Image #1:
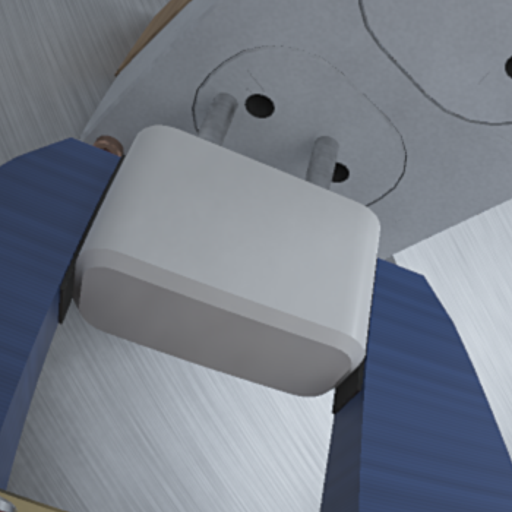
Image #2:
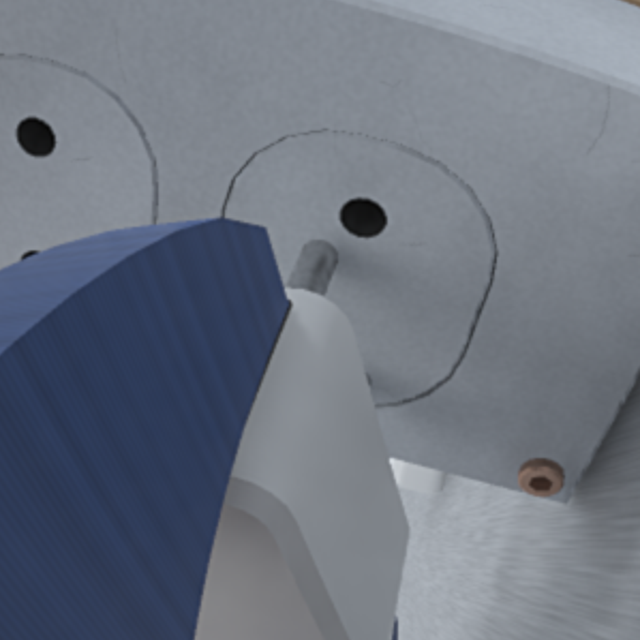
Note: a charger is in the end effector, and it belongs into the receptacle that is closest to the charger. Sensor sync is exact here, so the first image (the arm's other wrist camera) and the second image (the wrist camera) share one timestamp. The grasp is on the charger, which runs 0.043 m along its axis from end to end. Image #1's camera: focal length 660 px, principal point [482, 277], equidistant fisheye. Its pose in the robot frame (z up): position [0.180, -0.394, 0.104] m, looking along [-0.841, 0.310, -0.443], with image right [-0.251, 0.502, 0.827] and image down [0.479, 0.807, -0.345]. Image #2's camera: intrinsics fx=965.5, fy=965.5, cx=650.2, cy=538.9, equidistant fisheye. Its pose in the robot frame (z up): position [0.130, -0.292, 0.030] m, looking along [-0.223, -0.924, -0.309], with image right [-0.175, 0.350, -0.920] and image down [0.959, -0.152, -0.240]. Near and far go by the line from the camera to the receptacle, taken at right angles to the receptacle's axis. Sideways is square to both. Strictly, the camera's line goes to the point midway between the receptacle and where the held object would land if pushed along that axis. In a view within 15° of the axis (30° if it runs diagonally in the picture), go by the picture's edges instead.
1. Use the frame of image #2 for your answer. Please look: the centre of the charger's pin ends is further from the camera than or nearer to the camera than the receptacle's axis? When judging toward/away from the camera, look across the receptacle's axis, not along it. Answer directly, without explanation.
Further
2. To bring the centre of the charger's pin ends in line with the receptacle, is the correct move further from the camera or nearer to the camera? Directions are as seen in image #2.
Nearer
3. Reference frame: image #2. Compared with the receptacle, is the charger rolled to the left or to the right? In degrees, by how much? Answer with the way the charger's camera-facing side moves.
Left, 23°
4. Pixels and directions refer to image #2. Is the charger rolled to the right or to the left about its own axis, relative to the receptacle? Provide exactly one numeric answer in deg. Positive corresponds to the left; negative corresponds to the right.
23
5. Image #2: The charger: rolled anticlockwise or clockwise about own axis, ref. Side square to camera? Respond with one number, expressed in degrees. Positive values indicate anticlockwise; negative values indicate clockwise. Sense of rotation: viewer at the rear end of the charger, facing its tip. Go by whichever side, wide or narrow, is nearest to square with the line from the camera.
28
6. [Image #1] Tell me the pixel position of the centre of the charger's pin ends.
[277, 122]
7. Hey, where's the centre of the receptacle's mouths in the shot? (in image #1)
[298, 140]
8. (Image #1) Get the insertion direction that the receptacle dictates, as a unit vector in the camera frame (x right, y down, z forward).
[0.00, -0.79, 0.61]
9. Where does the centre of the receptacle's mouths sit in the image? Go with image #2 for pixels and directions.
[346, 283]
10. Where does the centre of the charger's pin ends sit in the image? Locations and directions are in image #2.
[338, 318]
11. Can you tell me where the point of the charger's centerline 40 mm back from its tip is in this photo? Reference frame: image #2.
[248, 603]
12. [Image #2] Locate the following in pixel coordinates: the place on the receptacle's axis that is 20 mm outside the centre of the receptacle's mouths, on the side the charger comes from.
[303, 407]
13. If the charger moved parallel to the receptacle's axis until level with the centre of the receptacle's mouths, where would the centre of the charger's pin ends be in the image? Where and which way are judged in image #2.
[338, 317]
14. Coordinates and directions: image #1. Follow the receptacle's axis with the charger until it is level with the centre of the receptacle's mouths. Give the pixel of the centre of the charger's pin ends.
[277, 121]
